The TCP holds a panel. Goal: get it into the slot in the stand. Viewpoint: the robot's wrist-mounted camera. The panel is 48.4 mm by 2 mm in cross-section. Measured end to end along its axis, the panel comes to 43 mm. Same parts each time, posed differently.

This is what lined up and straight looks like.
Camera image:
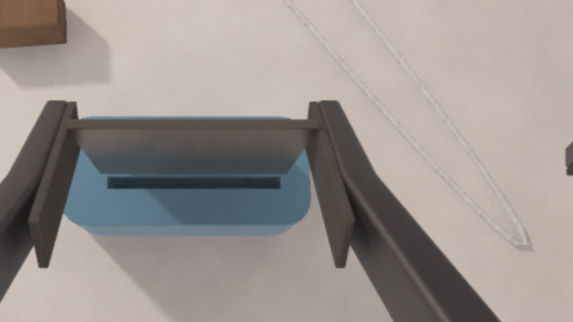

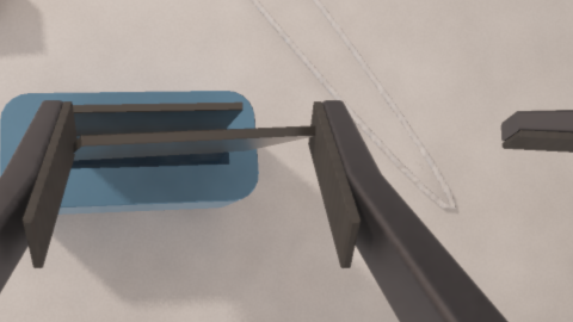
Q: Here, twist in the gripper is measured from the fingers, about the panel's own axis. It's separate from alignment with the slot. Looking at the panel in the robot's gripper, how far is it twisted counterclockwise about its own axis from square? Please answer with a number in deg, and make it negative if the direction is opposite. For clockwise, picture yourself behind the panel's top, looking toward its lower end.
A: 4.2
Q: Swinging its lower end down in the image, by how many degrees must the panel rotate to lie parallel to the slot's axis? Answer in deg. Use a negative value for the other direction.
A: 4.8
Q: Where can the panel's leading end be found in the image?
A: (159, 151)
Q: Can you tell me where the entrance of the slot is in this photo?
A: (141, 160)

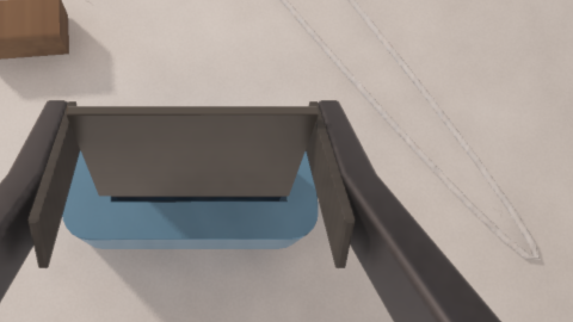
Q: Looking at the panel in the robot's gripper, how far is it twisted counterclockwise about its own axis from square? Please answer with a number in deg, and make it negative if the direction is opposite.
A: 0.0
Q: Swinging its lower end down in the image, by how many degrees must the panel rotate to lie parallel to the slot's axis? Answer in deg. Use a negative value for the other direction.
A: -11.0
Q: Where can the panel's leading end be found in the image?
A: (193, 192)
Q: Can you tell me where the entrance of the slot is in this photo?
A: (199, 195)

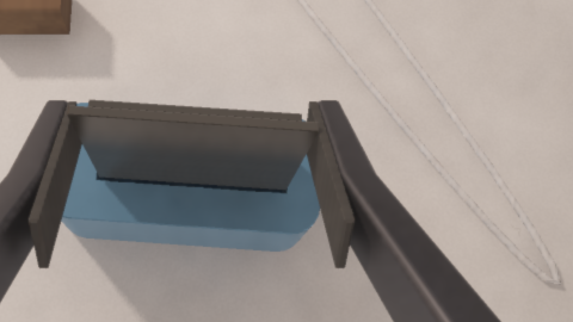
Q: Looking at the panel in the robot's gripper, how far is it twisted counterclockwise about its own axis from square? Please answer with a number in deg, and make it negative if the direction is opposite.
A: -4.0
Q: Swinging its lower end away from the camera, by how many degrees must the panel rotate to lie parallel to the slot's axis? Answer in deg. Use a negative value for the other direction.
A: 0.0
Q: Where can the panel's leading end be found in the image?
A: (192, 179)
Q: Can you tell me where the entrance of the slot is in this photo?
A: (192, 180)

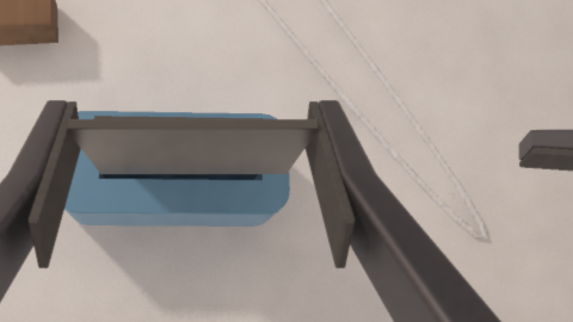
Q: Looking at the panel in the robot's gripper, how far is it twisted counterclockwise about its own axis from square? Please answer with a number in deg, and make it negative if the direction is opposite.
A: 0.0
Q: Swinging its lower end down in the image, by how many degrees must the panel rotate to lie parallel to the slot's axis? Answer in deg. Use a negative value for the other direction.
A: 0.9
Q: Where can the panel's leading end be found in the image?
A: (193, 170)
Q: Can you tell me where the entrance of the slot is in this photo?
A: (181, 173)
